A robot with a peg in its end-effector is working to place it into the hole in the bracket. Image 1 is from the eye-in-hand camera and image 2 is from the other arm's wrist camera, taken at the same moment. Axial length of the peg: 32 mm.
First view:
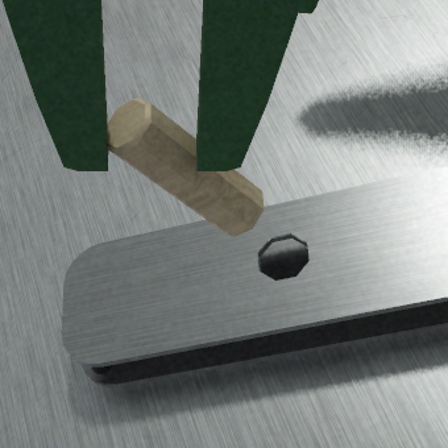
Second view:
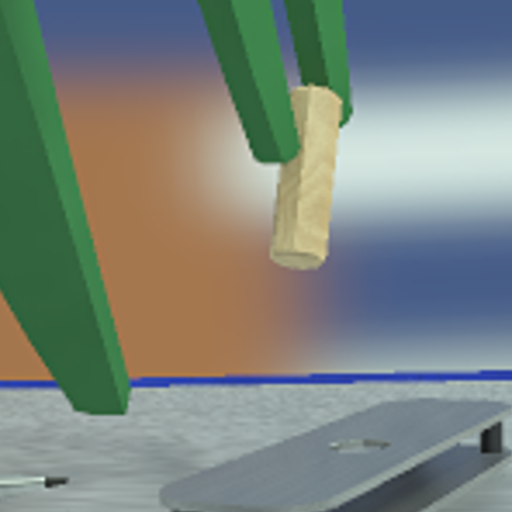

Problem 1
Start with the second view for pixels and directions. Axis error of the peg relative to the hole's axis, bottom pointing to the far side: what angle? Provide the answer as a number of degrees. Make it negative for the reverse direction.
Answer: -18
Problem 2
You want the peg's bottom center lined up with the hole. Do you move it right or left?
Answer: right
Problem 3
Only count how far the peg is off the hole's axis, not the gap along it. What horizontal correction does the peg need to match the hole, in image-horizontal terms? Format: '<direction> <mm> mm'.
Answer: right 9.5 mm
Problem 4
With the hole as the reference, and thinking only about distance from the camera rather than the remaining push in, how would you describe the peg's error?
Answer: Further from the camera than the target
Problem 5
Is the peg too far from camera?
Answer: Yes
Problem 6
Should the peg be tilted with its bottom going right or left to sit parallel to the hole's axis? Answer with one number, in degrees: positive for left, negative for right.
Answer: -9
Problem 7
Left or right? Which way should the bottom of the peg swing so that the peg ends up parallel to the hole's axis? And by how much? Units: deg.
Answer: 9° right
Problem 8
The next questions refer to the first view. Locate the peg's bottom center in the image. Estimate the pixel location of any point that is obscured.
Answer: (243, 212)
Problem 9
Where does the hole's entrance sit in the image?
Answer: (283, 256)
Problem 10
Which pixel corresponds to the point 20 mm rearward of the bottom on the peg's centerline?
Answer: (172, 159)
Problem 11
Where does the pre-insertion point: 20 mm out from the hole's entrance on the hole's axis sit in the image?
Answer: (257, 202)
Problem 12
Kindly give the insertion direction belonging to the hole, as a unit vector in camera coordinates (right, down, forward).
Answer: [0.34, 0.61, 0.72]
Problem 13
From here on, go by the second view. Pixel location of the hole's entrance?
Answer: (360, 445)
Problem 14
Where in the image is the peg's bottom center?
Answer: (297, 262)
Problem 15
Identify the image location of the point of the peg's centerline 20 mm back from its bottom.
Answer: (308, 157)
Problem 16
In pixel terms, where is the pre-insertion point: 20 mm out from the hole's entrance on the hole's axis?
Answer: (354, 334)
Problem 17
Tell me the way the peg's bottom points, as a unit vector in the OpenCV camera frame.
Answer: [-0.09, 0.98, -0.18]
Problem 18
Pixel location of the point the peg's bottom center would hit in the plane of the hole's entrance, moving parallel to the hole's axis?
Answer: (307, 442)
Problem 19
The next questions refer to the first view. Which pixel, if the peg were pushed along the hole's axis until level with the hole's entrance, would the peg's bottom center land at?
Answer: (288, 303)
